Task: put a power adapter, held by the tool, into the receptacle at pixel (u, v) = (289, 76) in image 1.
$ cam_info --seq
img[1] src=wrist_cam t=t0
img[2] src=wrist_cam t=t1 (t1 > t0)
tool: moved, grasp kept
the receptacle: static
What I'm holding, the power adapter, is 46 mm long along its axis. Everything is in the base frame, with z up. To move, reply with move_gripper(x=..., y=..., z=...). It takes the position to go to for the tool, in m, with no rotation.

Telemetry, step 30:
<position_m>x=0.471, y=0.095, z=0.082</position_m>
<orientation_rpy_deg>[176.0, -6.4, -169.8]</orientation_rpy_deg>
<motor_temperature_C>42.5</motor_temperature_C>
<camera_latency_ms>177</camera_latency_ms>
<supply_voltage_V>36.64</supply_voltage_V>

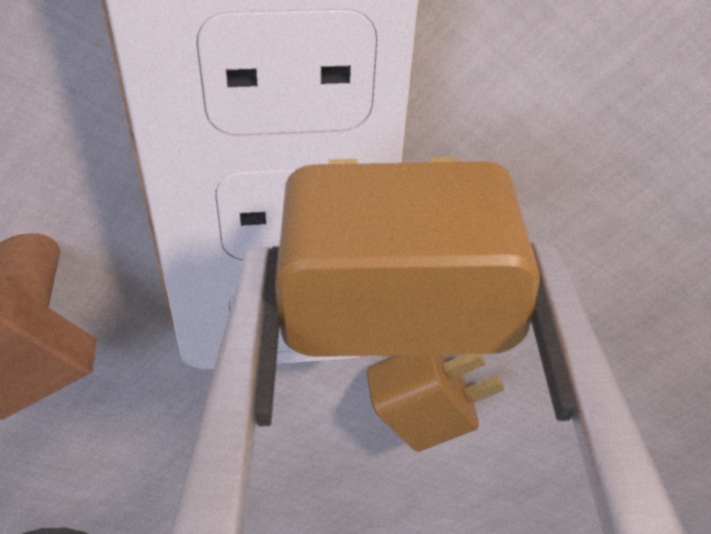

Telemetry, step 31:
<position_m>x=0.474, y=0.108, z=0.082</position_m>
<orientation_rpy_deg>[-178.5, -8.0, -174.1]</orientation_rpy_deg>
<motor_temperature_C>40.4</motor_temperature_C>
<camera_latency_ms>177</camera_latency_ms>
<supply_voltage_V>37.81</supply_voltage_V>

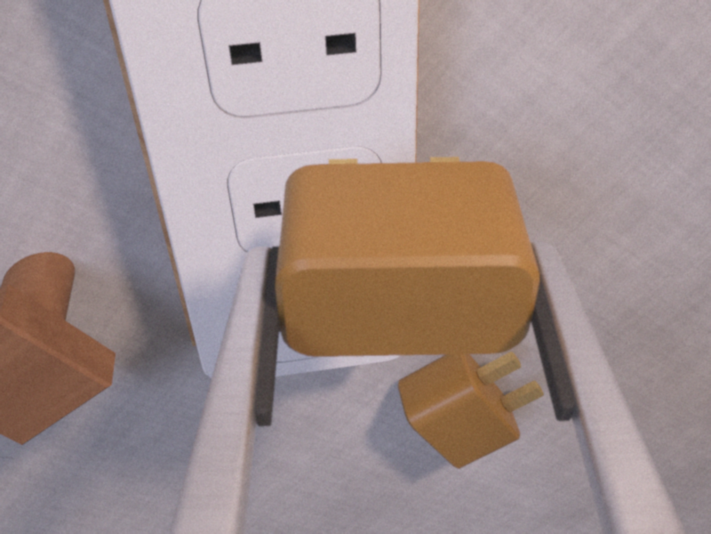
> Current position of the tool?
x=0.474, y=0.108, z=0.082
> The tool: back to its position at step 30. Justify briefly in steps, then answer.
Now at x=0.474, y=0.108, z=0.082
Move by x=-0.003, y=-0.013, z=0.000
x: 0.474 - 0.003 = 0.471
y: 0.108 - 0.013 = 0.095
z: 0.082 + 0.000 = 0.082
So: move_gripper(x=0.471, y=0.095, z=0.082)
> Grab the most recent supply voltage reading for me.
37.81 V
